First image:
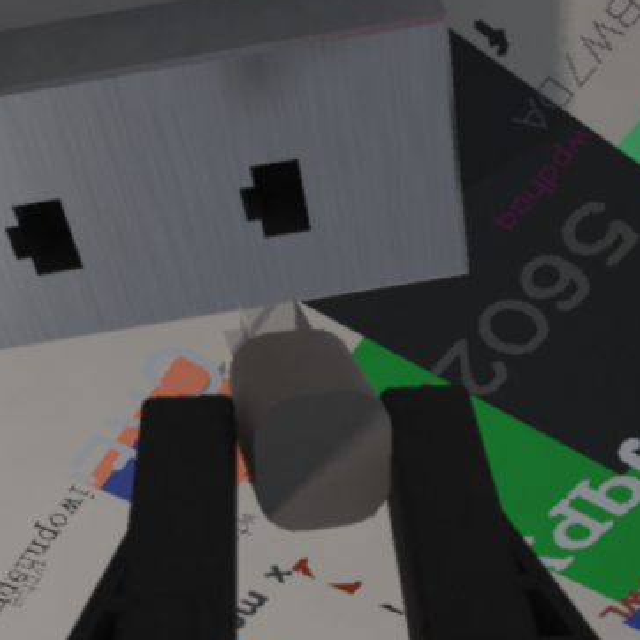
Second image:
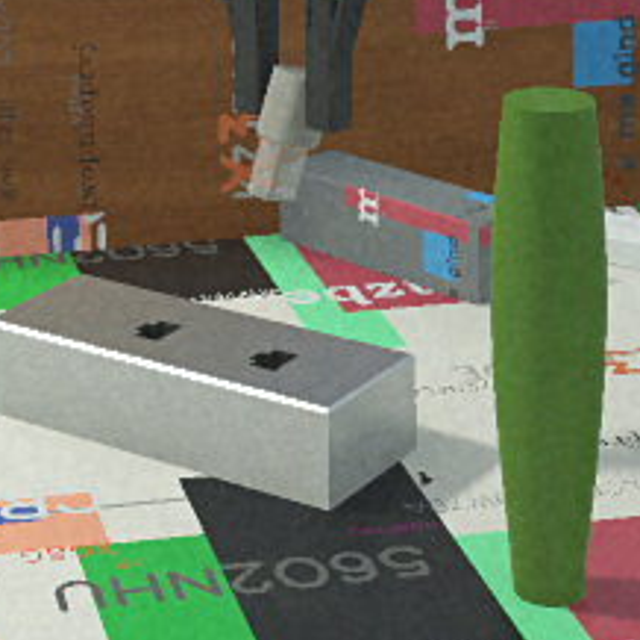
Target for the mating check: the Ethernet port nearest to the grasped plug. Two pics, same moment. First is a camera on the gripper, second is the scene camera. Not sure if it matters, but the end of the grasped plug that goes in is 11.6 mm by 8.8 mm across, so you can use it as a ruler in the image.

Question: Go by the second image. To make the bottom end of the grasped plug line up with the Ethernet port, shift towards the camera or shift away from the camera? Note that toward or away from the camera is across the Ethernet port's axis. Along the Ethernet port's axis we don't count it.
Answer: towards
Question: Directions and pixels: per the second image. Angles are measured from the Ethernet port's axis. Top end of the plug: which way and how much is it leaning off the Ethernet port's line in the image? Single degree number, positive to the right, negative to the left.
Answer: 16.0°
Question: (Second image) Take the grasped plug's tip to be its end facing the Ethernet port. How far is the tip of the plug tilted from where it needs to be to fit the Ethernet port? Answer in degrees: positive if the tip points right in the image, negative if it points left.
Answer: -16.0°
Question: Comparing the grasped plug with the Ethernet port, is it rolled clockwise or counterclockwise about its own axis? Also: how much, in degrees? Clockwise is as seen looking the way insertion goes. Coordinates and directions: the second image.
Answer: 8.7° clockwise
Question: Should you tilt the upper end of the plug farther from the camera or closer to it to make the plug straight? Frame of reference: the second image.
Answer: closer
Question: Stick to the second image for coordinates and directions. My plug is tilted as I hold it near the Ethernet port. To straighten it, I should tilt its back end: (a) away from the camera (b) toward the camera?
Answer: b
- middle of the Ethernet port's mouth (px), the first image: (281, 199)
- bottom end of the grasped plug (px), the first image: (269, 344)
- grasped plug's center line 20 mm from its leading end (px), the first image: (299, 410)
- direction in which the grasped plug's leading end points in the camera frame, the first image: [-0.23, -0.38, 0.90]
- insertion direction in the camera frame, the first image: [-0.08, -0.62, 0.78]
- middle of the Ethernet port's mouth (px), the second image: (274, 360)
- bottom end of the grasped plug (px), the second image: (270, 196)
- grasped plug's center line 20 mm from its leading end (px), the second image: (291, 121)
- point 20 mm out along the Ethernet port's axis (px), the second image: (273, 284)
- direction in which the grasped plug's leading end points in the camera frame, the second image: [-0.26, 0.96, 0.05]
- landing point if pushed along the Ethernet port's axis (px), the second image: (272, 354)
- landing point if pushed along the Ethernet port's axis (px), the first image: (261, 184)
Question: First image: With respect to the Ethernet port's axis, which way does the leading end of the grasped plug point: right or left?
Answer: left
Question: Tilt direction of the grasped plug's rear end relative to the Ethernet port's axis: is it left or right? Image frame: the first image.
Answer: right
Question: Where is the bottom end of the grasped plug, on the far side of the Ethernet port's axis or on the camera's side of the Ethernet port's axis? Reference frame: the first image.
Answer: camera's side
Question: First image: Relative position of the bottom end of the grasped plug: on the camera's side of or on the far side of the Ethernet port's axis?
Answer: camera's side
